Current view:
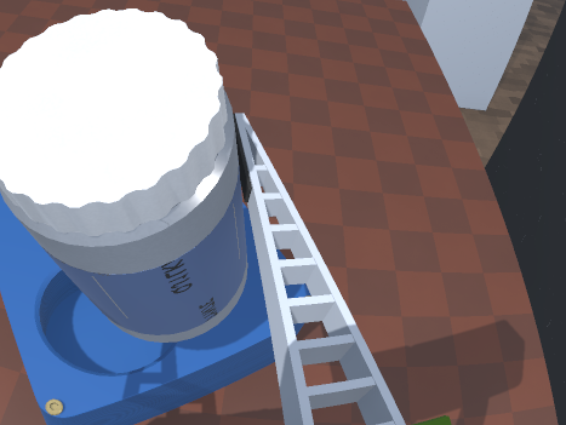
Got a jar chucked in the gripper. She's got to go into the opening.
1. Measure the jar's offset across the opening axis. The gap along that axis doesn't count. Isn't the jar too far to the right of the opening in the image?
Yes
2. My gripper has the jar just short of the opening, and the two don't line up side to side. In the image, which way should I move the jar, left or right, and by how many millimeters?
Left, 21.5 mm
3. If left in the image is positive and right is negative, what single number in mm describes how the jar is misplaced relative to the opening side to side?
-21.5 mm
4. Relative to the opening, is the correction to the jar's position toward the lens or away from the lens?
Away from the lens
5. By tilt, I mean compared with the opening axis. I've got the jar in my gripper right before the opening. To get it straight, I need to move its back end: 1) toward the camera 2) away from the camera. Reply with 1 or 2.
2
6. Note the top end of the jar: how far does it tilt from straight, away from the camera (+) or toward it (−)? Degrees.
-12°
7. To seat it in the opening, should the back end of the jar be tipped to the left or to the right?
right
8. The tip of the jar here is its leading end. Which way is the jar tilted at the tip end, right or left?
Right
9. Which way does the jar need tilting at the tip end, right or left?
Left
